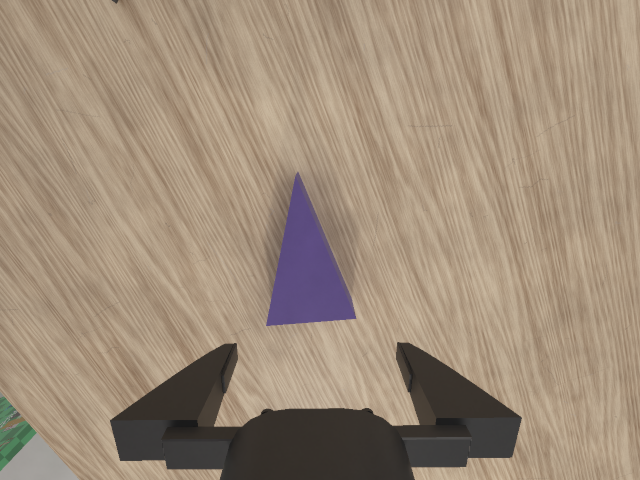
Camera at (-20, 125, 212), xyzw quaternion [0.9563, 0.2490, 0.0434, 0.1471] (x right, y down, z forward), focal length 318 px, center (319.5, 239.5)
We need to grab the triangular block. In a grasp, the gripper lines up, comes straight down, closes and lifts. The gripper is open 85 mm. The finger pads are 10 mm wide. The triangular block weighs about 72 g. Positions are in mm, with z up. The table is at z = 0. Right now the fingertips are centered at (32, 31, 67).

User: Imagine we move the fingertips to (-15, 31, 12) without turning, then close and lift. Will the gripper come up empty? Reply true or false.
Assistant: true

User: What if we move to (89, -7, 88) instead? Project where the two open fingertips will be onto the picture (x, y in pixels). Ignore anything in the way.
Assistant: (296, 473) and (456, 471)

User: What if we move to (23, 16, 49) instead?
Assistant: (219, 343) and (361, 343)
